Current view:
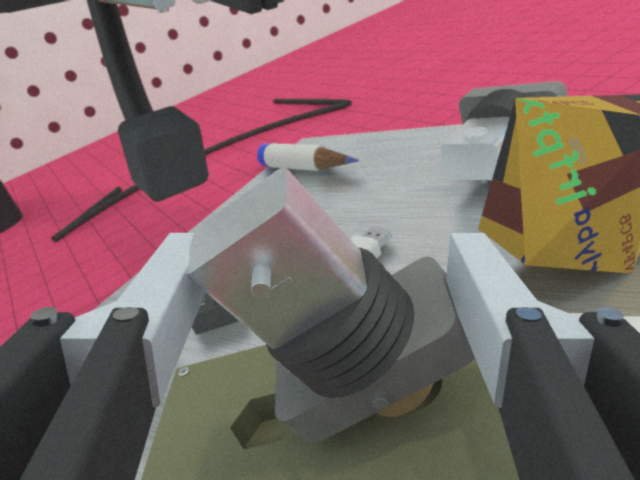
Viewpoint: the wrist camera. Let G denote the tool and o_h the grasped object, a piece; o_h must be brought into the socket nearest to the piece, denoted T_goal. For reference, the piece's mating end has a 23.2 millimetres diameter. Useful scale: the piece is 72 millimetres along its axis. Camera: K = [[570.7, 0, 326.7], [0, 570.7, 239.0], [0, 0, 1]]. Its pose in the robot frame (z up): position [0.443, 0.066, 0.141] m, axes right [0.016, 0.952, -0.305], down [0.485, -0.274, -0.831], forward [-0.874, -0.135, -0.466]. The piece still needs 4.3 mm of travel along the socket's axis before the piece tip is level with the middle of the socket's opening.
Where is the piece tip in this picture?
(401, 381)

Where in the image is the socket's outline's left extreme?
(366, 396)

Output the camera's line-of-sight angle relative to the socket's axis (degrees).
46 deg

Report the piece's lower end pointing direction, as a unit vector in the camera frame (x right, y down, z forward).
[0.60, 0.64, 0.48]

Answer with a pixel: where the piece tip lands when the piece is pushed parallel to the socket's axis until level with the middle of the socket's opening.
(405, 392)

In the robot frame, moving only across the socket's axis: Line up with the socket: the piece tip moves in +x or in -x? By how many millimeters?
-x, 3 mm

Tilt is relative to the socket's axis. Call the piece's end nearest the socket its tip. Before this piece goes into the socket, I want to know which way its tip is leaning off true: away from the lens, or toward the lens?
Away from the lens

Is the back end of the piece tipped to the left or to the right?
left

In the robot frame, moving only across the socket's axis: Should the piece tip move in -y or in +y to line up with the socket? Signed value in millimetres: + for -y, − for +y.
0

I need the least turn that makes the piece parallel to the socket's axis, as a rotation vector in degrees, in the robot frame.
[-19, -6, 0]

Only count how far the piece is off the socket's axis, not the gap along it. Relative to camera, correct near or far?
Far

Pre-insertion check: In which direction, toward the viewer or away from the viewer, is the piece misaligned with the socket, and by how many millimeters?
Toward the viewer, 3 mm
